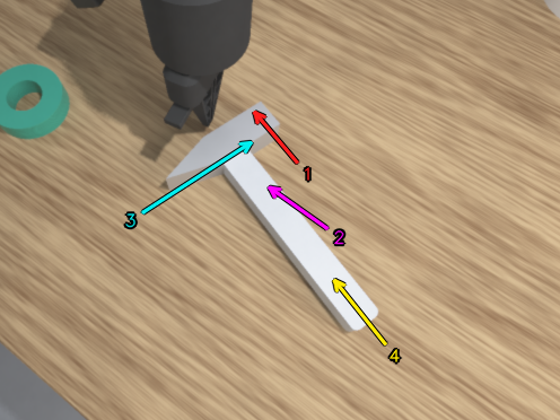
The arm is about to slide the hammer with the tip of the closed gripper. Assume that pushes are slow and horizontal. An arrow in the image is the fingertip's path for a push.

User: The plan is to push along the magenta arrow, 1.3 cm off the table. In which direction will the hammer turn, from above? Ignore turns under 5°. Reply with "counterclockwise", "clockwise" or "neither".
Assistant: clockwise
